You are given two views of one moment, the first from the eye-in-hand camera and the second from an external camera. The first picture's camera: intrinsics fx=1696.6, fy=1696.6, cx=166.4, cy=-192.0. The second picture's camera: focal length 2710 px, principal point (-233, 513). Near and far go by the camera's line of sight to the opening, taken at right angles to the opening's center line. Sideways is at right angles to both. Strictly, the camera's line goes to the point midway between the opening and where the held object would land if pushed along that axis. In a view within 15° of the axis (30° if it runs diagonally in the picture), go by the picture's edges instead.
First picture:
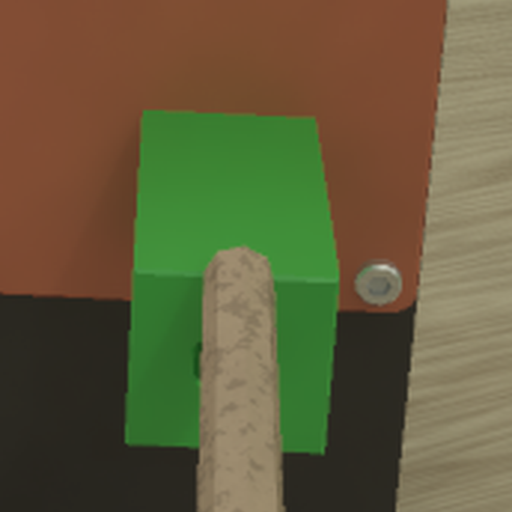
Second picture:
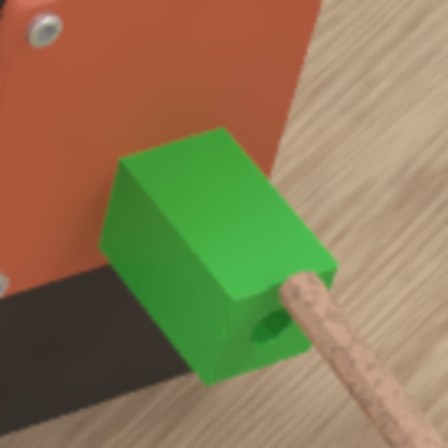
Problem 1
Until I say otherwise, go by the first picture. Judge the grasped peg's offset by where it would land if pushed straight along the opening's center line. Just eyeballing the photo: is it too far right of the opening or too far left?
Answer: It's too far right.
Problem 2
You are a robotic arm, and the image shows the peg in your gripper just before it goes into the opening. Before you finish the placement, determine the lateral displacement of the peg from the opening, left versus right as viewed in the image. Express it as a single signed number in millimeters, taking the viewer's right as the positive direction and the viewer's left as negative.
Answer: +1.3 mm
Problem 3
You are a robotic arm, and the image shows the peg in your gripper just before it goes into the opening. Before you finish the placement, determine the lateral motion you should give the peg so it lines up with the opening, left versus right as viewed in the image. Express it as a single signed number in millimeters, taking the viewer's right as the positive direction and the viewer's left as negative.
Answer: -1.3 mm
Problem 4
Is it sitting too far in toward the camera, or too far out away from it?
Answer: Too far in toward the camera
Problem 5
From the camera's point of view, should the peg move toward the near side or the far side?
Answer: Toward the far side.
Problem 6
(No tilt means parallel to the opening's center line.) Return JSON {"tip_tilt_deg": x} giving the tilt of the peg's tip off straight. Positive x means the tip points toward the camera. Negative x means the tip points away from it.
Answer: {"tip_tilt_deg": 2}
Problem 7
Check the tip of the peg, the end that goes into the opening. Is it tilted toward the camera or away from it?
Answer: Toward the camera
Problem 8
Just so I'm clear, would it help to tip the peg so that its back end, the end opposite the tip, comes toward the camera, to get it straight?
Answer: Yes
